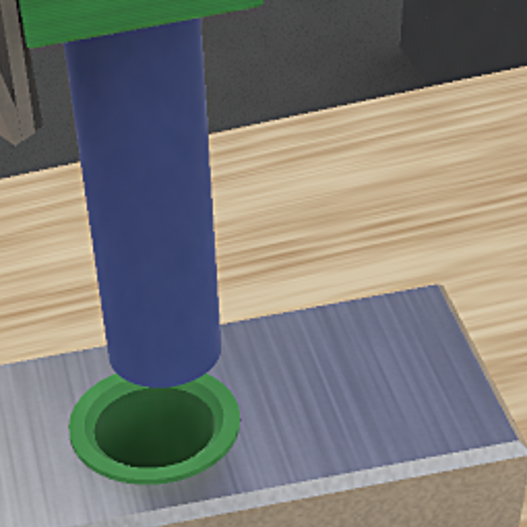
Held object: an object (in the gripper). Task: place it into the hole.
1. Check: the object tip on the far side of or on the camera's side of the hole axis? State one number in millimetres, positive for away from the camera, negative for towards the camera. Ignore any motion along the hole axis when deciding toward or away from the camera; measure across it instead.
2.4
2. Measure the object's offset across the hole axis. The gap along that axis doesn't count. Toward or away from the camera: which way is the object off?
Away from the camera
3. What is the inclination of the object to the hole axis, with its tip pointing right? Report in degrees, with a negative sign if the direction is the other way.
0.6
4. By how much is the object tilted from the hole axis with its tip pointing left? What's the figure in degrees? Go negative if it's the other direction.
-0.6
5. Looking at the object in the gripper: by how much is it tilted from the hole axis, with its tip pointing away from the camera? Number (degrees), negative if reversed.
-0.2
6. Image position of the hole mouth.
[153, 420]
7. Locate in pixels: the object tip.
[164, 350]
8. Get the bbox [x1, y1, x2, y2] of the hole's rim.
[93, 380, 214, 461]
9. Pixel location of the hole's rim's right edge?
[214, 413]
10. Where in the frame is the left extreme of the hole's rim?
[93, 426]
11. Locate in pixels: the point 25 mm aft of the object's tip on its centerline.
[149, 207]
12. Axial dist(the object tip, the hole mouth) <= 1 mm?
No
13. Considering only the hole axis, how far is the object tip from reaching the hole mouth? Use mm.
11.6 mm
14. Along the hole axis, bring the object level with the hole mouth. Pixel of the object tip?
[170, 408]
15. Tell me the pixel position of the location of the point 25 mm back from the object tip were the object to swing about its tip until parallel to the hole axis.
[151, 207]
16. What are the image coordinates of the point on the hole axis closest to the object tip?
[147, 362]
